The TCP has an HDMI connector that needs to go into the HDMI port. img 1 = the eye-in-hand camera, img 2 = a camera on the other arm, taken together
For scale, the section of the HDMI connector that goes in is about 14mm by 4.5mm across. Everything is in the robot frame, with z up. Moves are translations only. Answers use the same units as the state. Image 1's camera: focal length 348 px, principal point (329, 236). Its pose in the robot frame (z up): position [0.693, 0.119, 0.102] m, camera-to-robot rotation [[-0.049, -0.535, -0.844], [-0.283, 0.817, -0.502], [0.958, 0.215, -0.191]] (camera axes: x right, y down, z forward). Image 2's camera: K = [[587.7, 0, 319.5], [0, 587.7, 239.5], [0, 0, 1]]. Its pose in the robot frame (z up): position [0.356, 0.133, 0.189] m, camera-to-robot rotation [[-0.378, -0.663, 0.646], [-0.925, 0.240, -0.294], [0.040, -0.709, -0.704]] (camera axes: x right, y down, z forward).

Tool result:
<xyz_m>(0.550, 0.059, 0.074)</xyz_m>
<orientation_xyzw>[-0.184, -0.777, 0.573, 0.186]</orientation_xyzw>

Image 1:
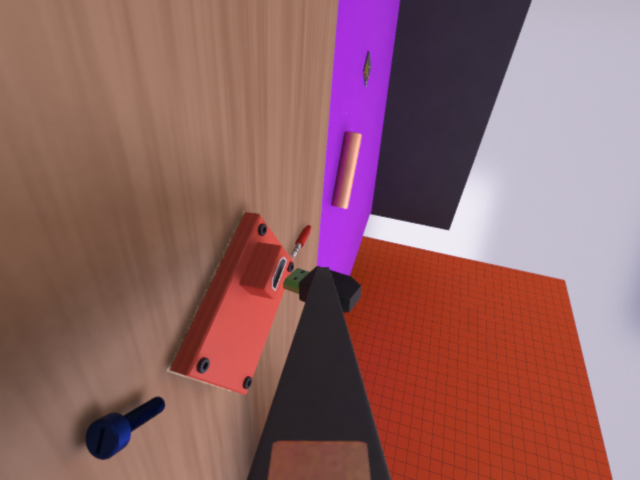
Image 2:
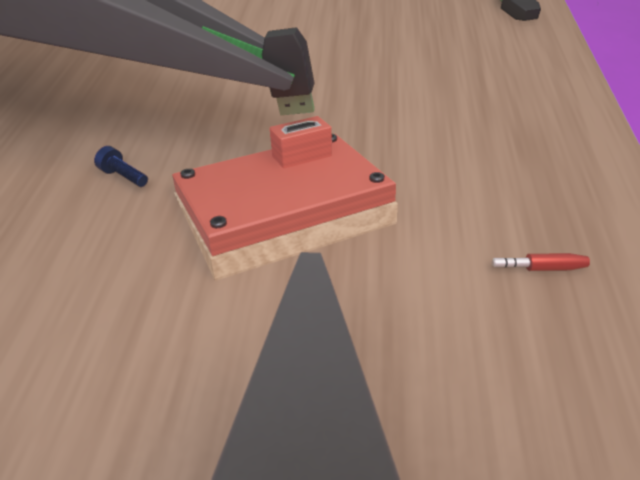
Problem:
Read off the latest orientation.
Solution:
[-0.184, -0.777, 0.573, 0.186]
